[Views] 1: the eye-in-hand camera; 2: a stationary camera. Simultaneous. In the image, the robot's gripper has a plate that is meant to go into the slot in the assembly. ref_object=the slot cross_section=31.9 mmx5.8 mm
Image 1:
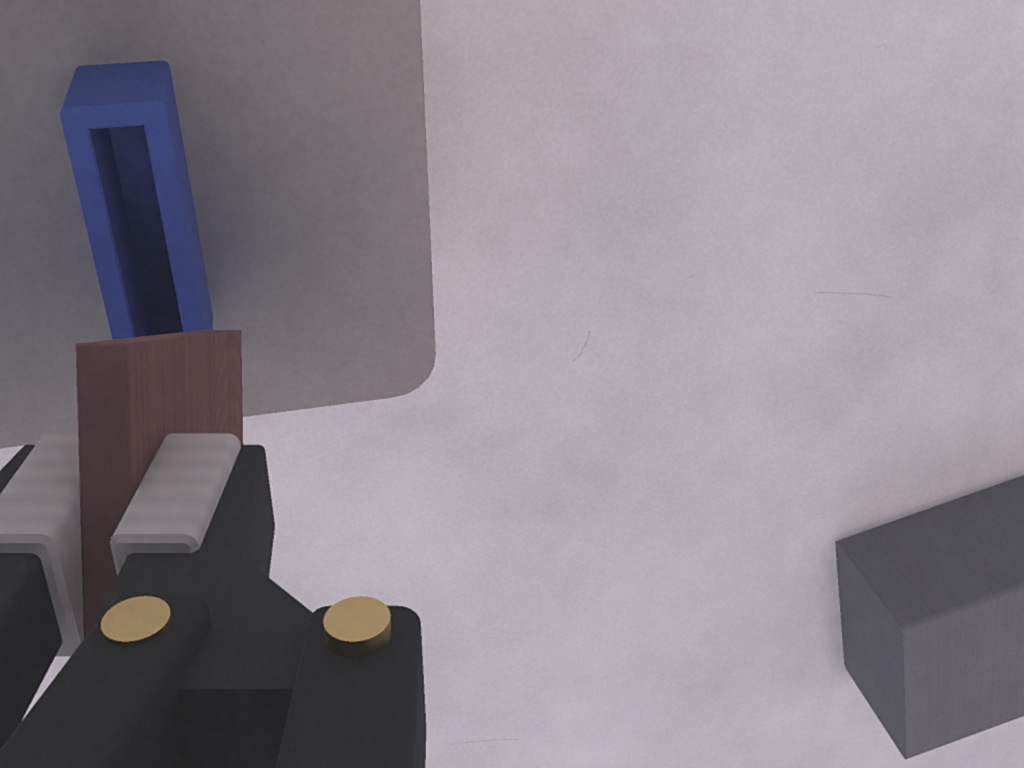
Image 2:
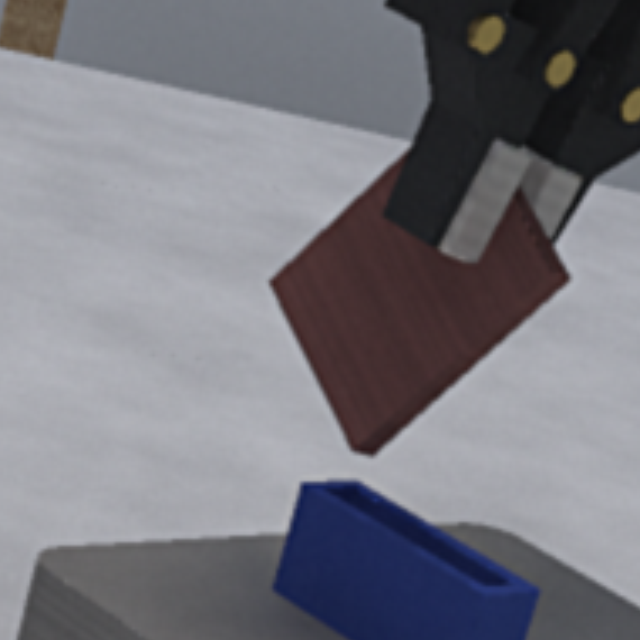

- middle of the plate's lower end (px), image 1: (225, 457)
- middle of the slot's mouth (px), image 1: (142, 255)
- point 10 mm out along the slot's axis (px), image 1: (138, 294)
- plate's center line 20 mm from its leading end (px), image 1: (172, 487)
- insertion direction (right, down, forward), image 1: [-0.23, -0.52, 0.82]
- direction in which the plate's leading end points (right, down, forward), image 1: [0.00, -0.07, 1.00]
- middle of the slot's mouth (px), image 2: (418, 535)
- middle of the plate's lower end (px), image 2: (318, 369)
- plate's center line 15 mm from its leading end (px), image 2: (394, 299)
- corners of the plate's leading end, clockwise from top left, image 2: (267, 282), (287, 289), (371, 458), (351, 452)
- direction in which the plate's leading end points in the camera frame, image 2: [-0.66, 0.60, 0.45]
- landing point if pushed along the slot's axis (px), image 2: (288, 479)
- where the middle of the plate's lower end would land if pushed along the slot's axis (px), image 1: (224, 384)

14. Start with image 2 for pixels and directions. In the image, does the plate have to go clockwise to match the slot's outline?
No.

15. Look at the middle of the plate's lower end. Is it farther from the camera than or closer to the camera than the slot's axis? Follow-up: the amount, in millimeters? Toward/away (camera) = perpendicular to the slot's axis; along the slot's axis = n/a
8.0 mm farther

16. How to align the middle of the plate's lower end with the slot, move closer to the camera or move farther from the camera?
closer

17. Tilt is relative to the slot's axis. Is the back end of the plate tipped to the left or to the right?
right

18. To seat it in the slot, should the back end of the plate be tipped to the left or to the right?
left

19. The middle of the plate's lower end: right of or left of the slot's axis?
left

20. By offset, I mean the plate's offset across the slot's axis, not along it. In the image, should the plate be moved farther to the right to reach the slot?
Yes

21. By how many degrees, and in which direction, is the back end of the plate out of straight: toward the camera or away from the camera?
11°, toward the camera

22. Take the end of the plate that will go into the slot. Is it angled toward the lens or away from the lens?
Away from the lens

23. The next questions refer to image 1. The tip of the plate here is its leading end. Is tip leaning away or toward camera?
away

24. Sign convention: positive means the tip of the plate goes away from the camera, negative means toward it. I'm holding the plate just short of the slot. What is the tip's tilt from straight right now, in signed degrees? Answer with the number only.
27
